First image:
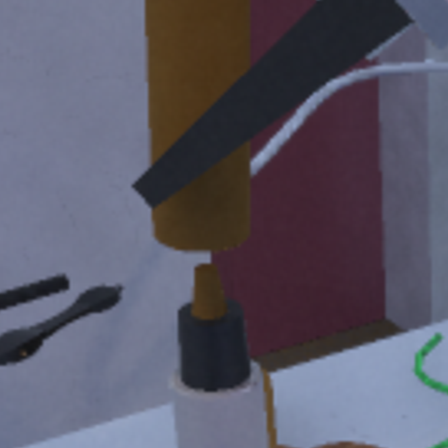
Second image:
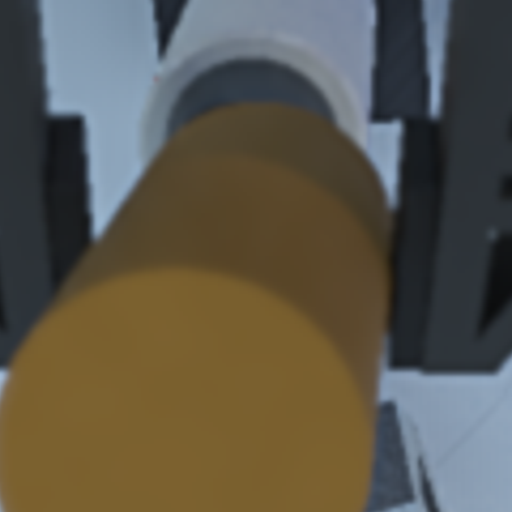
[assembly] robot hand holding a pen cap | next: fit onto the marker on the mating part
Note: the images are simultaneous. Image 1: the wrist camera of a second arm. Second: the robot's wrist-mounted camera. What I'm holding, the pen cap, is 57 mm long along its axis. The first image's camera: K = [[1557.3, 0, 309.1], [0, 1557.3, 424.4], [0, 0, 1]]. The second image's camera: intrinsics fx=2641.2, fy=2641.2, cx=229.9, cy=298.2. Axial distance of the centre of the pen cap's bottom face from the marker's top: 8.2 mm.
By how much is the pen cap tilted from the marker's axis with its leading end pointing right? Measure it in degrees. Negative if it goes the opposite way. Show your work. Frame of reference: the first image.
Leading end at [201, 233]
30 mm back along its center line: [198, 76]
If it were straight, that would be at [186, 76]
The difference has a component of 12.2 px right
At about 5.65 px/mm, that's 12.2 / 5.65 = 2.2 mm
Its rear end leans asin(2.2 / 30) = 4° that way, so its leading end points left
So: -4
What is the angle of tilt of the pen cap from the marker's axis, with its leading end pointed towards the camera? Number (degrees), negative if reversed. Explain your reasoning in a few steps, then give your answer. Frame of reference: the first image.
If it were straight, the pen cap would be seen about 67° from end-on
It's seen about 67° from end-on
Its rear end leans 67 - 67 = 0°
So: 0
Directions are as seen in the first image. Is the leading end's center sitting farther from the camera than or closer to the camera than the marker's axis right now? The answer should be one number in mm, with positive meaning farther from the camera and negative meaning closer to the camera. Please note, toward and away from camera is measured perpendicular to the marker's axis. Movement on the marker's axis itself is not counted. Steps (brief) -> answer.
The first image: leading end at [201, 233], marker at [205, 267]
The second image: leading end at [261, 232], marker at [234, 215]
Let g be the gap along the axis, d the offset away from the first image's camera, and s the offset to the right in the first image
s ≈ -0.2 mm
In the first image it looks 6.4 mm out along the axis: 0.91 g + 0.41 d = 6.4
In the second image it looks 2.1 mm across the axis (right is positive): -0.78 d - 0.63 s = 2.1
Solving: g = 8.2 mm, d = -2.5 mm
So: -2.5
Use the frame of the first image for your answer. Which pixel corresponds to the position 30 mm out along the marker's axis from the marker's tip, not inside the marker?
[191, 116]
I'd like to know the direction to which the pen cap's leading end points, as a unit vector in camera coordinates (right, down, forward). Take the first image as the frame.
[-0.02, 0.86, 0.51]
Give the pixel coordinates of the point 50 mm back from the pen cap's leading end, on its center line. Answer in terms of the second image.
[194, 417]
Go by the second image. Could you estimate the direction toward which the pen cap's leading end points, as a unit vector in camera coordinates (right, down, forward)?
[0.08, -0.21, 0.97]
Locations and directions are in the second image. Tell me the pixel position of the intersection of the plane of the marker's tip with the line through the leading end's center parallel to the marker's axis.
[267, 203]
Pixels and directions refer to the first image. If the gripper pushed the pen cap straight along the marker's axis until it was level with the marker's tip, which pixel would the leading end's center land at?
[205, 273]
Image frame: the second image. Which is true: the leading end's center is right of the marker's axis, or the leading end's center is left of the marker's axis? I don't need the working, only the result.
right
